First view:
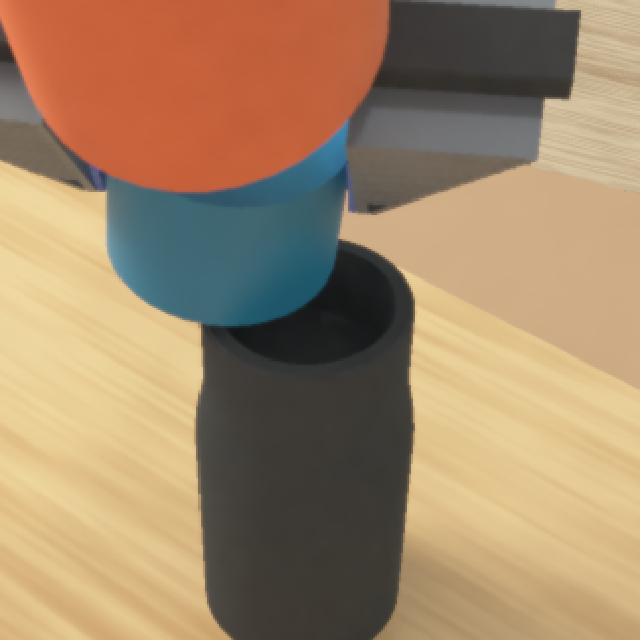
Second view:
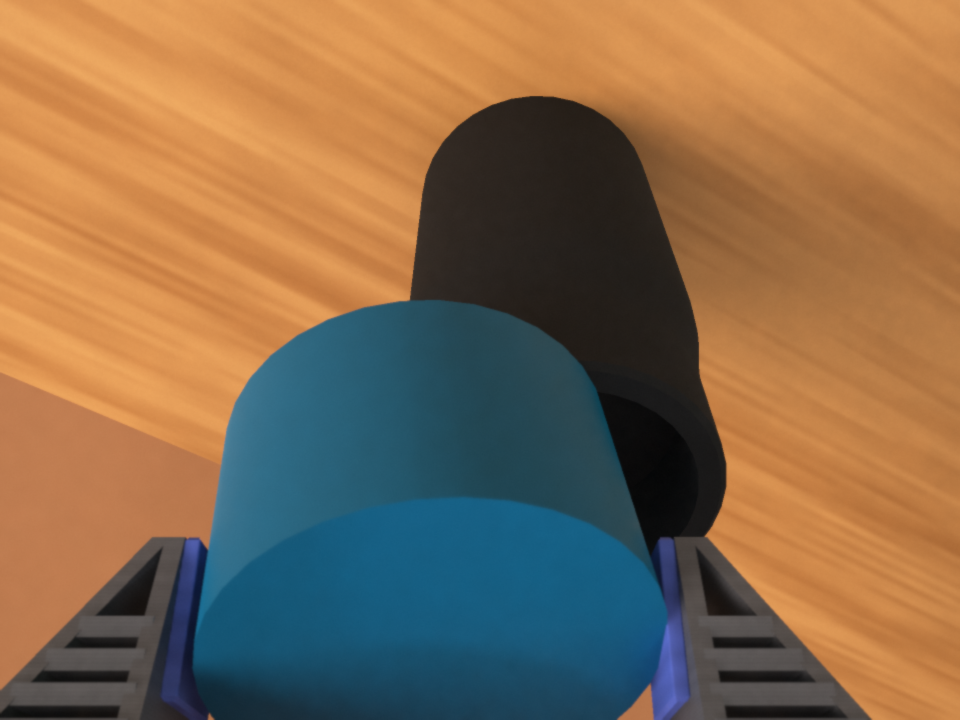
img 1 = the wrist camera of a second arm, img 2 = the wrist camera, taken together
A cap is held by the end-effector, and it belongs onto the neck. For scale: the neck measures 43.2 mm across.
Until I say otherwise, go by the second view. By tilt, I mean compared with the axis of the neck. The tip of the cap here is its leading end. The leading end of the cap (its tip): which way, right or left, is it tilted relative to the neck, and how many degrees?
Left, 6°

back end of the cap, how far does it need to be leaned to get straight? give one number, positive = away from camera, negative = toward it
-3°

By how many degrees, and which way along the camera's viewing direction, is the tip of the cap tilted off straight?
3° toward the camera

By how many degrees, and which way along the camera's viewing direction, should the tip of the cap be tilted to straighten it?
3° away from the camera

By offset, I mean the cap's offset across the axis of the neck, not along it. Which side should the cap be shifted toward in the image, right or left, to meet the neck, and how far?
Right, 18.9 mm

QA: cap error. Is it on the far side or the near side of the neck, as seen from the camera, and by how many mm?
Near side, 11.3 mm
